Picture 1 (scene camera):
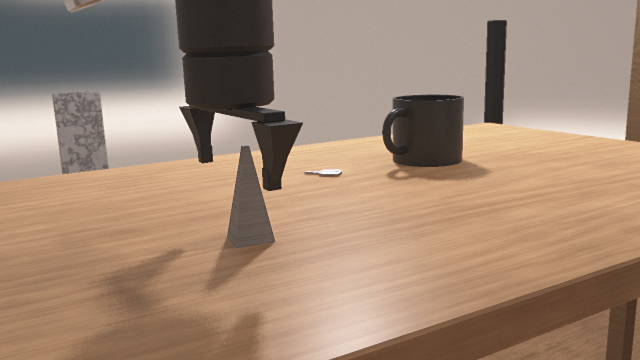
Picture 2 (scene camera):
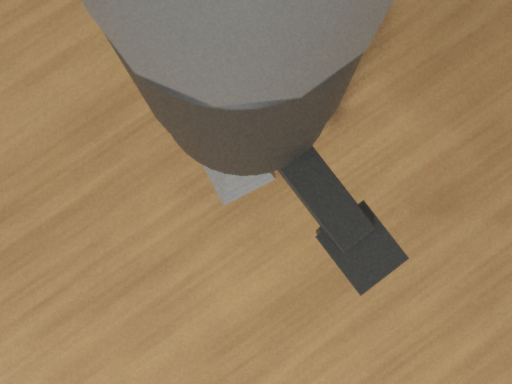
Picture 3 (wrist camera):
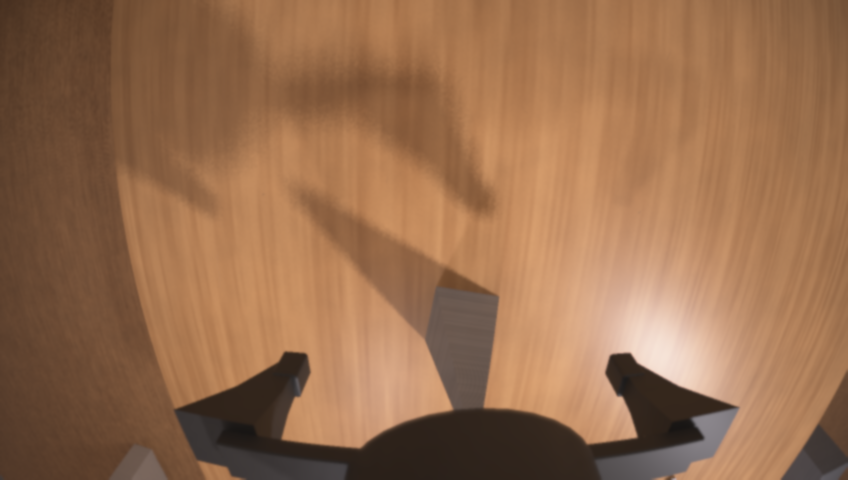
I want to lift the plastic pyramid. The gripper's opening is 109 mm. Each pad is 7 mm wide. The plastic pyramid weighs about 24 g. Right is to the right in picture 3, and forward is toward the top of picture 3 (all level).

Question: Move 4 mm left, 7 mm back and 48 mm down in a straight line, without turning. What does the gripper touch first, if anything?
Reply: The plastic pyramid
